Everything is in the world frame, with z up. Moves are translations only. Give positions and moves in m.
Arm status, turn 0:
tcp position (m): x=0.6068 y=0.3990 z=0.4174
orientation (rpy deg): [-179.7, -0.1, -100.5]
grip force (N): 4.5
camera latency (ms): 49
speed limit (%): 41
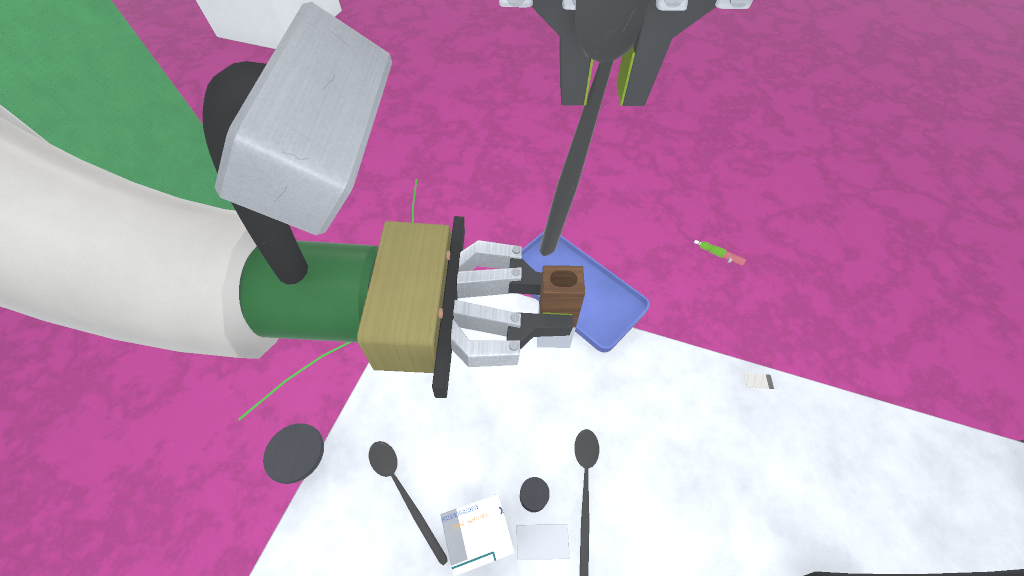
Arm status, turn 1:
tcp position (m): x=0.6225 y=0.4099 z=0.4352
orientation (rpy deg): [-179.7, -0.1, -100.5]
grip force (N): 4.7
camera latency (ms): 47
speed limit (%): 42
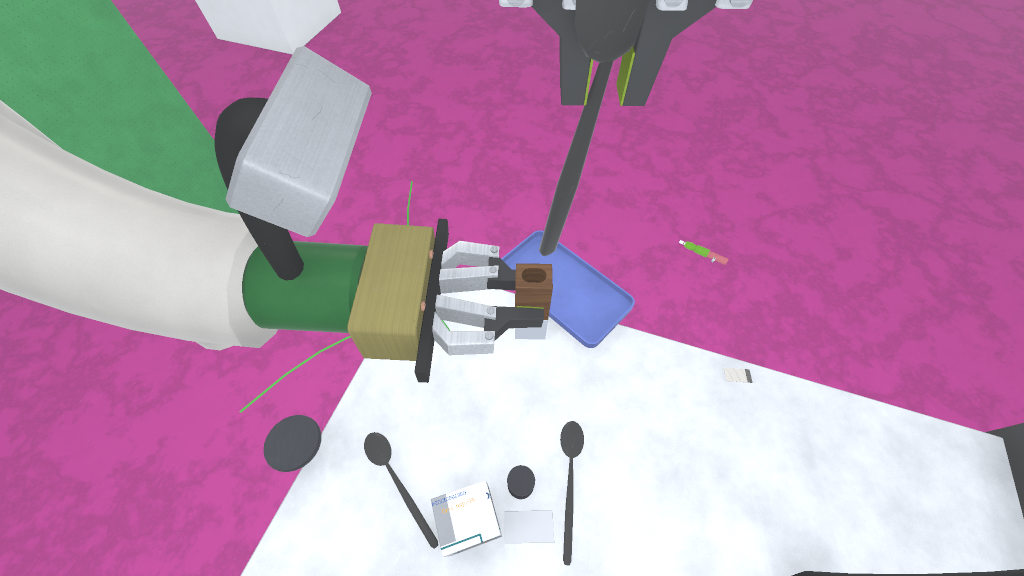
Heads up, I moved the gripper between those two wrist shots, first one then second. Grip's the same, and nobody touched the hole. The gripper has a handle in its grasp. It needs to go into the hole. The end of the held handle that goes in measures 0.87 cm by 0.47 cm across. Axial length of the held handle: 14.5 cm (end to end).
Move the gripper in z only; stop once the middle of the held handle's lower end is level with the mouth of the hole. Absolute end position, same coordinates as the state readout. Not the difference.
x=0.6225 y=0.4099 z=0.4150
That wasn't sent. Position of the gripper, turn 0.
x=0.6068 y=0.3990 z=0.4174
